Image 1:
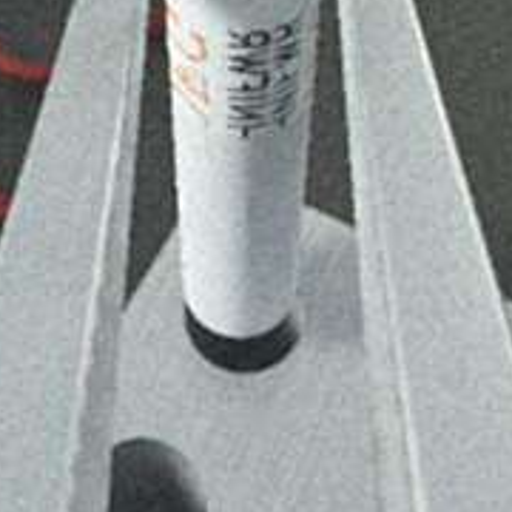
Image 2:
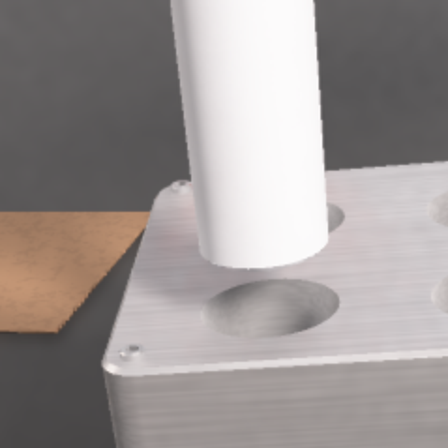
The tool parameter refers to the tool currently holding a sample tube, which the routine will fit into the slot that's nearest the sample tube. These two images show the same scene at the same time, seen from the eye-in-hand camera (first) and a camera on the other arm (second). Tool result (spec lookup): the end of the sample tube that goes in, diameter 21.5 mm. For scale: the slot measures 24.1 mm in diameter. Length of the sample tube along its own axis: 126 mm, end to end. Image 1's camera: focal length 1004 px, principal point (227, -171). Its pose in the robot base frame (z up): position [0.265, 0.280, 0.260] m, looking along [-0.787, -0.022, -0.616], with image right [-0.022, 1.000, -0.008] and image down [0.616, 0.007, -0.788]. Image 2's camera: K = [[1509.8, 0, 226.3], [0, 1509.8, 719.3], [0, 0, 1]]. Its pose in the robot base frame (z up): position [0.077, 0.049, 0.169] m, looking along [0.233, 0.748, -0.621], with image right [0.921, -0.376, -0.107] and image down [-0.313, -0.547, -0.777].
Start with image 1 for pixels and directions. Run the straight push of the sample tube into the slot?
Yes. It's lined up and straight, so guide it straight in.
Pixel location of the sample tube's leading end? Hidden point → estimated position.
(240, 282)
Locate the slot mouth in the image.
(244, 311)
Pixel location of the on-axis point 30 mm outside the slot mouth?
(244, 229)
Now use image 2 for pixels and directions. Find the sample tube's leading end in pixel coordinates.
(264, 248)
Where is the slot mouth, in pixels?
(269, 307)
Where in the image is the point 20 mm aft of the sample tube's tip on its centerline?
(253, 126)
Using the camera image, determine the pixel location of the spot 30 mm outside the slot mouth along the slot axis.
(253, 129)
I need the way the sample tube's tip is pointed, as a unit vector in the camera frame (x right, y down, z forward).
[0.10, 0.78, 0.62]
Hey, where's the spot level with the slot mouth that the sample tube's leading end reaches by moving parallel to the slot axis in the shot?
(270, 309)
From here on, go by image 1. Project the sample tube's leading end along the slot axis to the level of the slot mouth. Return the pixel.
(240, 309)
